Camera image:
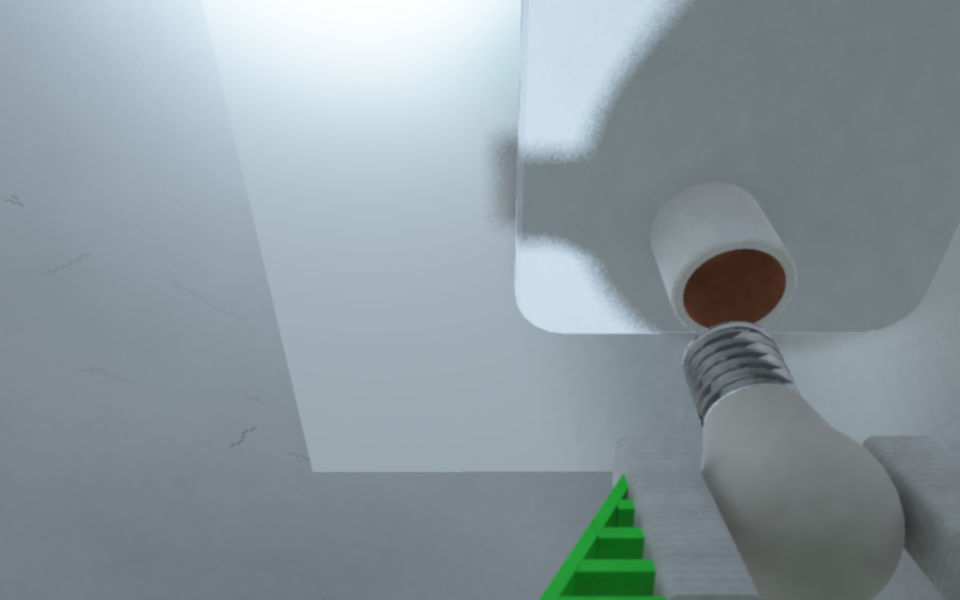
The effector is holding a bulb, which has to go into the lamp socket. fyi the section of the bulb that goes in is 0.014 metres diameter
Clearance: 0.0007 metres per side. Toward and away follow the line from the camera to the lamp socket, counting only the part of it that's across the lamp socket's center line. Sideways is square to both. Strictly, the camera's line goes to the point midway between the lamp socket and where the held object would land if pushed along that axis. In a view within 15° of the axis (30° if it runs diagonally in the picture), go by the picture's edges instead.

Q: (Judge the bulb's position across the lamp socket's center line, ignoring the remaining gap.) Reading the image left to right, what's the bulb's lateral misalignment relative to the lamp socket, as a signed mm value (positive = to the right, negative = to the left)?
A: -5 mm
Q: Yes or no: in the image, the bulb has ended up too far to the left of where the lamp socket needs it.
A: Yes
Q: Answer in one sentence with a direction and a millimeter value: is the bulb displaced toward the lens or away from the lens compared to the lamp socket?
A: It is displaced 5 mm away from the lens.
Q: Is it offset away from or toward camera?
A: Away
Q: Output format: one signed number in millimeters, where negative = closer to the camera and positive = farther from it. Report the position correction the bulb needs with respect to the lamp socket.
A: -5
